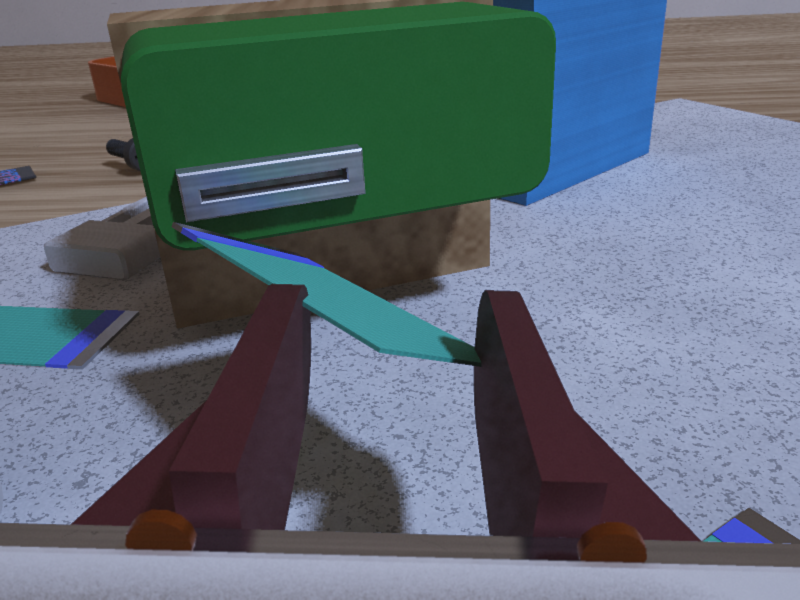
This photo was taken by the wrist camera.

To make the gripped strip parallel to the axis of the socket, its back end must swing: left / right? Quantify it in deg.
20 degrees left
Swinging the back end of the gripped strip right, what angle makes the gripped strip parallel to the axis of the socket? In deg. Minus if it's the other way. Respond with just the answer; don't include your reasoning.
-20
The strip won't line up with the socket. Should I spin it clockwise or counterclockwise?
Spin it 30° counterclockwise.
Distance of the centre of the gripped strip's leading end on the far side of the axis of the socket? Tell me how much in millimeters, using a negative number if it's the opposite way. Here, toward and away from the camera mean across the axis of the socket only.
+5.1
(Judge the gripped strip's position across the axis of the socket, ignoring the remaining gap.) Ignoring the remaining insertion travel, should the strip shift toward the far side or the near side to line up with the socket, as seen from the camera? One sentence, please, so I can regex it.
It should shift toward the near side.
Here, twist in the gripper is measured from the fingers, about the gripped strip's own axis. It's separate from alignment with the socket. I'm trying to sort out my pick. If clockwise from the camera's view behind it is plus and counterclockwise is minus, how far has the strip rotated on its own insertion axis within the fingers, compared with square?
24°
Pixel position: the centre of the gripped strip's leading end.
[238, 241]
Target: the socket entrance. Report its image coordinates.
[276, 185]
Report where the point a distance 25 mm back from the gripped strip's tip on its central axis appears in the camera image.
[310, 280]
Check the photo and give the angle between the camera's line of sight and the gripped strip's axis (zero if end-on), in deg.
32
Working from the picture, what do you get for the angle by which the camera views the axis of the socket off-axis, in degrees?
19
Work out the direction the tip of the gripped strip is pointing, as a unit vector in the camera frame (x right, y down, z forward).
[-0.64, -0.33, 0.69]
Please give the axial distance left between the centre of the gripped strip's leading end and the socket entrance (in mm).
5.4
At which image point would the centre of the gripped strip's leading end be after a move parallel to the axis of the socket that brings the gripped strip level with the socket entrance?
[235, 231]
